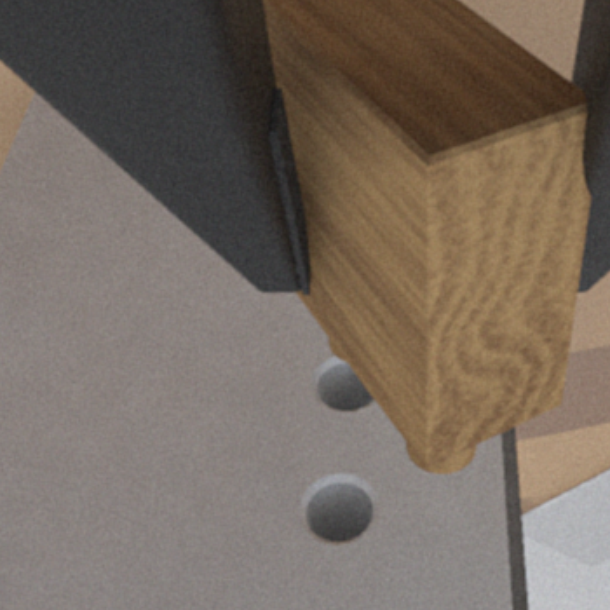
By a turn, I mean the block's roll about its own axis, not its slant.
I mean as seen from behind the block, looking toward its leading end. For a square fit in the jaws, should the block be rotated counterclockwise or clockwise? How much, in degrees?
clockwise, 30.6°

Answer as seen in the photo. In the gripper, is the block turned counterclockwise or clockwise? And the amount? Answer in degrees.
counterclockwise, 30.6°

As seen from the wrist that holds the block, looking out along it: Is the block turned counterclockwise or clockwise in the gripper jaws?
counterclockwise

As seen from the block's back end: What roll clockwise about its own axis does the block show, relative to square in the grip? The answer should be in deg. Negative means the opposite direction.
-30.6
